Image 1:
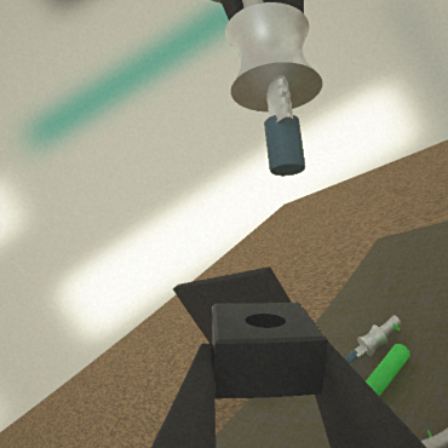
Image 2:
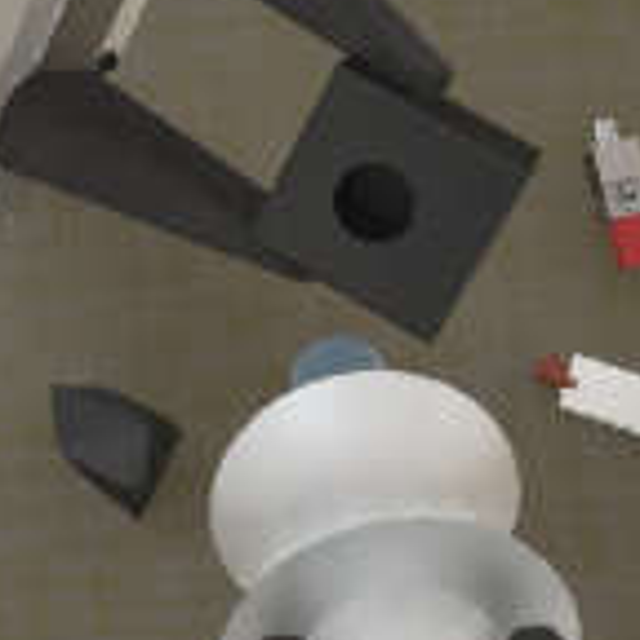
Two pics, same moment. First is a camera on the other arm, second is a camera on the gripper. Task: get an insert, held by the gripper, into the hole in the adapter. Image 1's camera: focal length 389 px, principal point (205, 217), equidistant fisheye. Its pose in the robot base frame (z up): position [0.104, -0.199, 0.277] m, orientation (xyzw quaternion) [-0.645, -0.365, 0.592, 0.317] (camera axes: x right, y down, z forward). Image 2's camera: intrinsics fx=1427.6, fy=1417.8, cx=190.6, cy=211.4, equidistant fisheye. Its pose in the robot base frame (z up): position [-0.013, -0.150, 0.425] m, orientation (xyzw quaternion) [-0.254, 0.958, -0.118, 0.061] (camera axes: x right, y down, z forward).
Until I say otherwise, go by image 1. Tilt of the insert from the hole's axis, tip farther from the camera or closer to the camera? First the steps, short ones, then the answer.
If it were straight, the insert would be seen about 92° from end-on
It's seen about 110° from end-on
Its back end leans 110 - 92 = 18° farther from the camera, so its tip points closer to the camera
Answer: closer
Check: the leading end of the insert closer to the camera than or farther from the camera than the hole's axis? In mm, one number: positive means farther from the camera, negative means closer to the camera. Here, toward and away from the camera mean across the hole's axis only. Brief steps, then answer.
Image 1: tip at (287, 170), hole at (265, 320)
Image 2: tip at (338, 377), hole at (374, 203)
Let g be the gap along the axis, d the offset away from image 1's camera, and s the offset to the right in image 1
s ≈ 5.1 mm
In image 1 it looks 43.4 mm out along the axis: 0.94 g + 0.35 d - 0.01 s = 43.4
In image 2 it looks 9.9 mm across the axis (right is positive): 1.0 d = 9.9
Solving: g = 42.5 mm, d = 9.9 mm
Answer: +9.9
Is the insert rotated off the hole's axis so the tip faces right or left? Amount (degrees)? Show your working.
Tip at (287, 170)
50 mm back along its center line: (268, 38)
If it were straight, that would be at (284, 12)
The difference has a component of 17.0 px left
At about 3.02 px/mm, that's 17.0 / 3.02 = 5.6 mm
Its back end leans asin(5.6 / 50) = 6° that way, so its tip points right
Answer: 6° right
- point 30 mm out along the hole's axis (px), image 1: (269, 215)
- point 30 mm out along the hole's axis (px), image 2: (325, 260)
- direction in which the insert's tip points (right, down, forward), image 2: [-0.01, -0.35, 0.94]
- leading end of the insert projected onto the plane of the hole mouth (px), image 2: (405, 274)
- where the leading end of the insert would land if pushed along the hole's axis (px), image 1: (283, 310)
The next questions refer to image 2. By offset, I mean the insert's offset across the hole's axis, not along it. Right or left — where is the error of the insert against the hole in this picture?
Right
